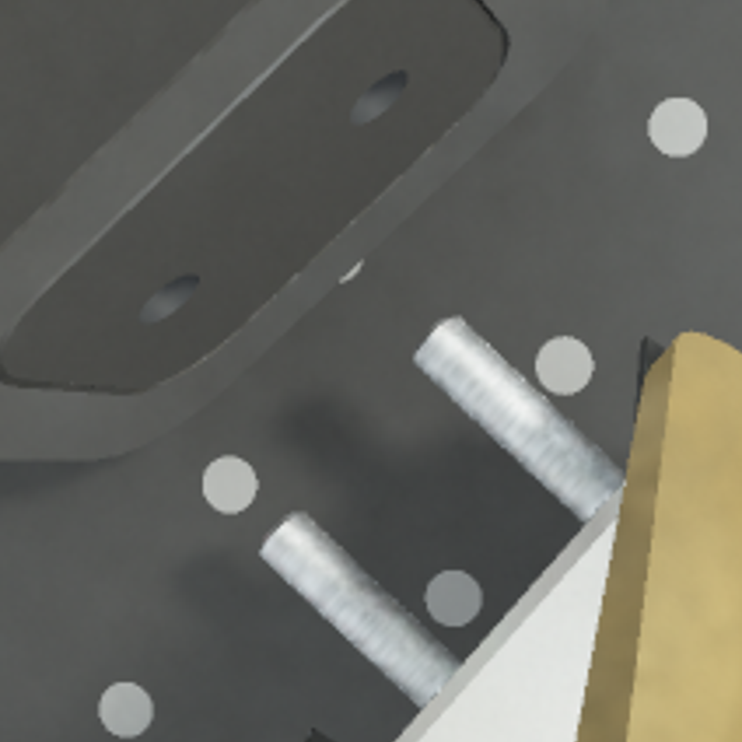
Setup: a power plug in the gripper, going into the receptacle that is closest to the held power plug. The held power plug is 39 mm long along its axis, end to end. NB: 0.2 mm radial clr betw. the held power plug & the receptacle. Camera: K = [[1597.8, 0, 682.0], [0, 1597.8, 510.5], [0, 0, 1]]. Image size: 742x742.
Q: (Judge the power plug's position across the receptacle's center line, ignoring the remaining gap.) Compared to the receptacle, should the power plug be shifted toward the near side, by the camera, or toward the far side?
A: Toward the near side, 10.1 mm.

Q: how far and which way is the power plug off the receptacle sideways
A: 6.4 mm left

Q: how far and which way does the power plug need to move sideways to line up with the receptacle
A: 6.4 mm right

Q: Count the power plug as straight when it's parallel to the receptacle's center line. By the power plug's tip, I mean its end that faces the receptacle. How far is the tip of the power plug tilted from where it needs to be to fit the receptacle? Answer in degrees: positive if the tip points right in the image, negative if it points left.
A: -5°

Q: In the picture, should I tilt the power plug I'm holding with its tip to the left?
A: No

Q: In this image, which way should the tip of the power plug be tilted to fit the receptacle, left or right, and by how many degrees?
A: Right, 5 degrees
